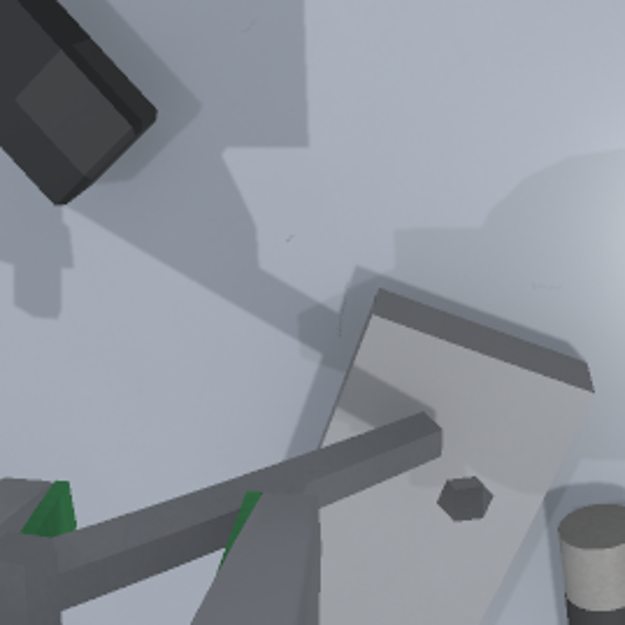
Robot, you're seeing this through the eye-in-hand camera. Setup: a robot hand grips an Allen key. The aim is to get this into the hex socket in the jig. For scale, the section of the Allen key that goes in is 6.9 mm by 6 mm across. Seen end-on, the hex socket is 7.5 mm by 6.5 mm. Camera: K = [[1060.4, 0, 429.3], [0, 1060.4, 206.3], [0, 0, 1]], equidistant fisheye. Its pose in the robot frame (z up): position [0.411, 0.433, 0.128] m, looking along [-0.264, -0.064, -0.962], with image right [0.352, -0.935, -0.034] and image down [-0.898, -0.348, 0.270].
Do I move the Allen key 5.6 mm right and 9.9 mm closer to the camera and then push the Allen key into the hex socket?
No. That move goes the wrong way. Tilt the Allen key's rear end 31° right and 12° farther from the camera, pivoting on its leading end. Roll it 21° clockwise, as seen from its rear end. Shift the Allen key 5.6 mm right and 9.9 mm farther from the camera. Then guide it straight in.
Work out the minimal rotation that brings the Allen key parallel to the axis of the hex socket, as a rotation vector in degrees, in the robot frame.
[33, 0, 0]
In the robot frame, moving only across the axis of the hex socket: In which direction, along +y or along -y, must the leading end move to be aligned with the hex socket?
-y
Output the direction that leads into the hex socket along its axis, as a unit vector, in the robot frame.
[0.00, 0.00, -1.00]
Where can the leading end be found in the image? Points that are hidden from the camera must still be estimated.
[423, 437]
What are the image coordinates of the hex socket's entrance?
[465, 499]
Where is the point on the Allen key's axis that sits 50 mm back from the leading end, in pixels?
[119, 552]
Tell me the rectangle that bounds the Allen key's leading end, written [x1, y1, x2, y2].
[405, 415, 441, 459]
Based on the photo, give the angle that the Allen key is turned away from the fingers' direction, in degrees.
33°
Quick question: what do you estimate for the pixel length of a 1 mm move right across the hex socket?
7.7
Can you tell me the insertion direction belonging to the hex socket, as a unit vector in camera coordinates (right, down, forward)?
[0.03, -0.27, 0.96]
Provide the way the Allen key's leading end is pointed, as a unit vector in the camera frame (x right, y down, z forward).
[0.53, -0.04, 0.85]
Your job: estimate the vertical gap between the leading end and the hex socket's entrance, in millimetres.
1.7 mm
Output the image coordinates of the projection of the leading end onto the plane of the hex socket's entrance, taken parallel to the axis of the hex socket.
[424, 430]
